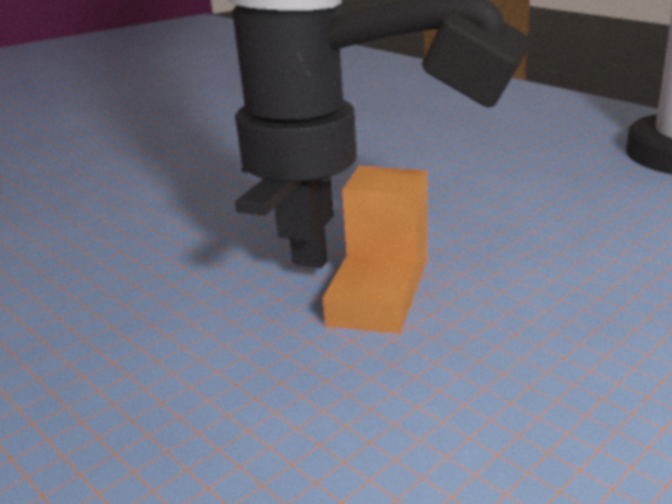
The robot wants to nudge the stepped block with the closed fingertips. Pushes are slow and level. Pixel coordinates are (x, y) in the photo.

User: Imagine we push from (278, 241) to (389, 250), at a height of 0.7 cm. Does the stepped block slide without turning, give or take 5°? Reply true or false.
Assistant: false

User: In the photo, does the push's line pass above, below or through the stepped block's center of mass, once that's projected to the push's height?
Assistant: Above it

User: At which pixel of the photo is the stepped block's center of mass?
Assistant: (383, 245)

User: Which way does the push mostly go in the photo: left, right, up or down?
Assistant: right
